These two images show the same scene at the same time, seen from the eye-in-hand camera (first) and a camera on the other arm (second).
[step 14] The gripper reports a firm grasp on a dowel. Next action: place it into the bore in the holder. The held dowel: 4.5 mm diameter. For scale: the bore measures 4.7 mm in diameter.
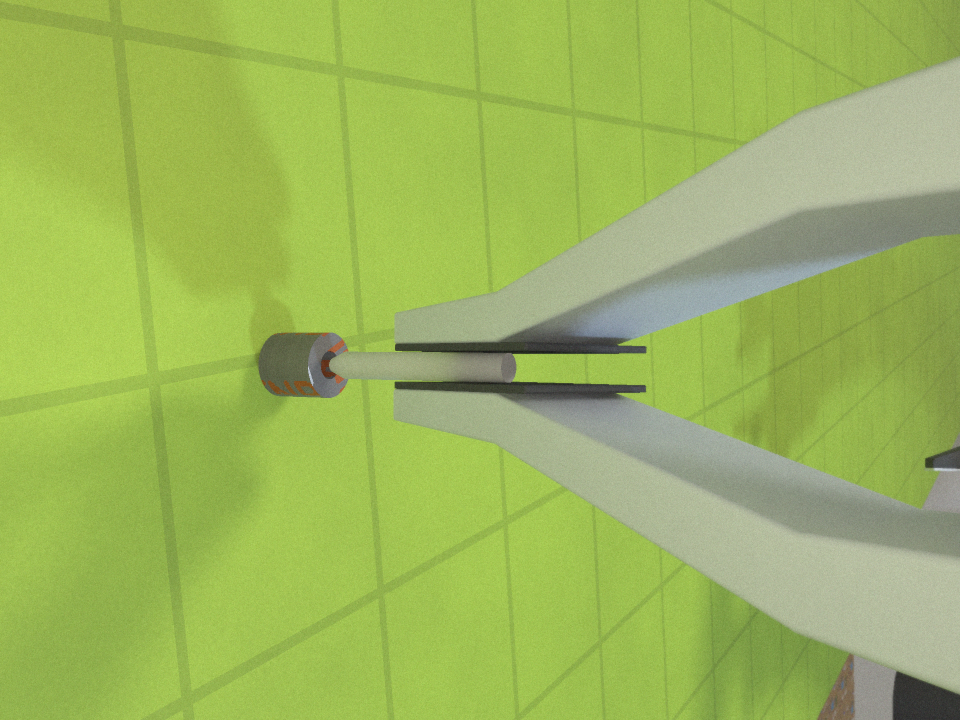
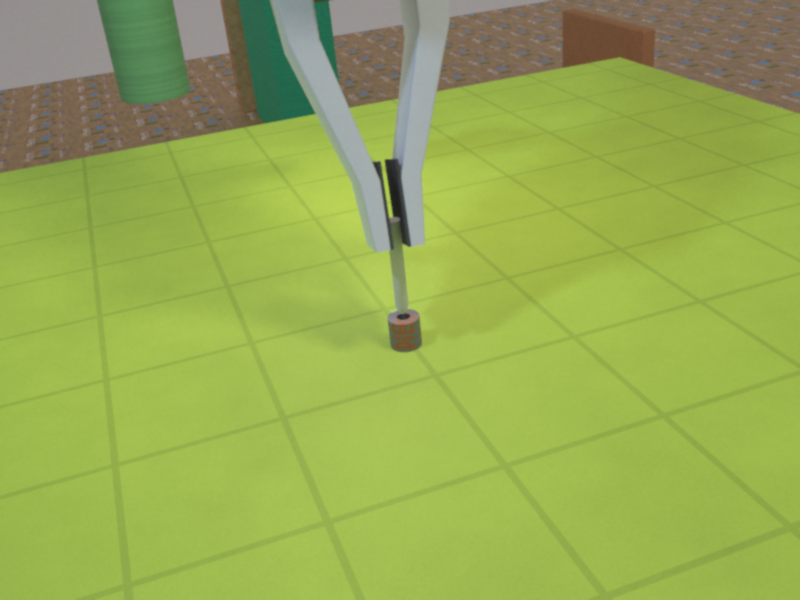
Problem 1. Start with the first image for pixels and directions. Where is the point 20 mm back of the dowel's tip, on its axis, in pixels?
(433, 366)

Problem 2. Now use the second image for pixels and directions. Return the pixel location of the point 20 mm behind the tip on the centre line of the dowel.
(397, 258)

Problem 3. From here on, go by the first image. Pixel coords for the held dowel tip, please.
(333, 365)

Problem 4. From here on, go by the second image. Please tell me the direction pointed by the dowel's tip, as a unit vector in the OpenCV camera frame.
[0.10, 0.89, 0.45]

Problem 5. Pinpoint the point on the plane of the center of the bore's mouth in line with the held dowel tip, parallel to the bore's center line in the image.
(403, 315)

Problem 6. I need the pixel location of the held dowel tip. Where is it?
(402, 312)

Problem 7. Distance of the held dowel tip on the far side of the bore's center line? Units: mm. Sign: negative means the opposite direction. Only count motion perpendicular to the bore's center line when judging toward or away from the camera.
0.6

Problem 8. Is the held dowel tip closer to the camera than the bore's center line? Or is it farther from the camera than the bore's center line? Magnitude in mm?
0.6 mm farther

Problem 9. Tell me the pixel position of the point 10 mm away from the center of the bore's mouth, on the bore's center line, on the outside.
(400, 290)

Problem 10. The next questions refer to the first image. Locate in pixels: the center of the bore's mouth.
(329, 365)

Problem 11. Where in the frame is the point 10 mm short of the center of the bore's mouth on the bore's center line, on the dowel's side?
(378, 365)

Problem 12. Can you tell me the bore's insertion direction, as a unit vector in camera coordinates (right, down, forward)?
[-0.86, -0.01, 0.52]

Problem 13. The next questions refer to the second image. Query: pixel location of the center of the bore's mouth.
(403, 316)

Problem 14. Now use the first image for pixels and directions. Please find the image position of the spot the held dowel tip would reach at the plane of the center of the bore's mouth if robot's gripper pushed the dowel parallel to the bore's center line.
(327, 365)
